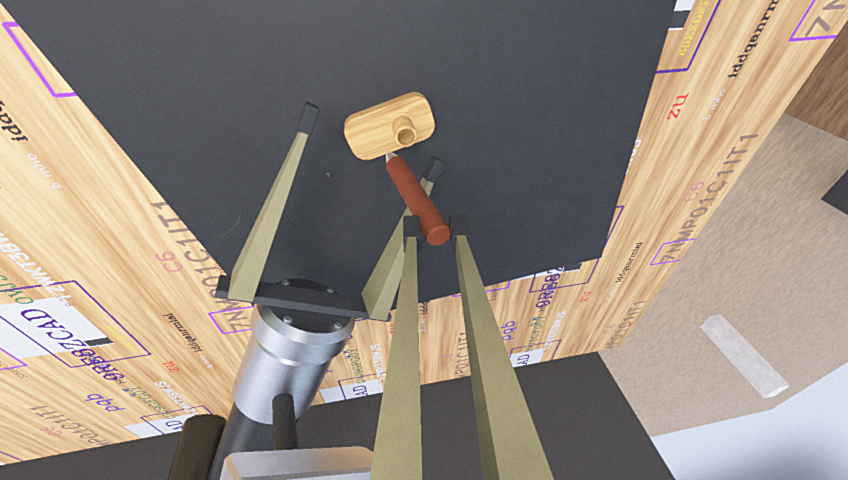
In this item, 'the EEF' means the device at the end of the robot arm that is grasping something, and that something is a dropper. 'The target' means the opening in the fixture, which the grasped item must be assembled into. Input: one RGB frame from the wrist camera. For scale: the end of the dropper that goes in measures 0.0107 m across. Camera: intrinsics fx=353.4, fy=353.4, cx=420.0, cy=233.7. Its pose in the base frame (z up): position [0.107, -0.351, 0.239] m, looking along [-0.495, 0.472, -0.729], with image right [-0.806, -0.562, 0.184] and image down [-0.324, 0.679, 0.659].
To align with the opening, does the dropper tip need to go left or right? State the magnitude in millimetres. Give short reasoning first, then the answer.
Tip at (387, 151), opening at (406, 137)
Gap along the axis ≈ 14.5 mm
Pushed straight in, it lands at (385, 141)
Its miss has a component of 21.4 px left
Scale that way ≈ 1.52 px/mm
Offset = 21.4 / 1.52 = 14.1 mm
Answer: right, 14.1 mm

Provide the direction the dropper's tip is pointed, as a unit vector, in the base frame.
[0.14, 0.10, -0.99]

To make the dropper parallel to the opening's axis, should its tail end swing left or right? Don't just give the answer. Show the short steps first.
Tip at (387, 151)
50 mm back along its center line: (414, 195)
If it were straight, that would be at (398, 198)
The difference has a component of 16.1 px right
At about 1.91 px/mm, that's 16.1 / 1.91 = 8.4 mm
Its tail end leans asin(8.4 / 50) = 10° that way, so its tip points left
Answer: left

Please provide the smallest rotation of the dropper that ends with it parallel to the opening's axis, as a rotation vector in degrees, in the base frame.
[-6, 8, 0]

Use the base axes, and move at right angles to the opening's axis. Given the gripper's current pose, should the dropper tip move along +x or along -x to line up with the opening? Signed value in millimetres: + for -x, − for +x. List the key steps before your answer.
Move right ≈ 14.1 mm, along [-0.68, -0.73, 0.00]
Move to the far side ≈ 1.4 mm, along [-0.73, 0.68, 0.00]
x: 14.1 × -0.68 + 1.4 × -0.73 = -10.6 mm
Answer: 10.6

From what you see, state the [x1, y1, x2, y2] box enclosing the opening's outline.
[397, 128, 414, 145]

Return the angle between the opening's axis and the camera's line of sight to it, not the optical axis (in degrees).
28°

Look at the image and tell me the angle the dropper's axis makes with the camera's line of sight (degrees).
32°

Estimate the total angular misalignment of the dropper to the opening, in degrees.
10°
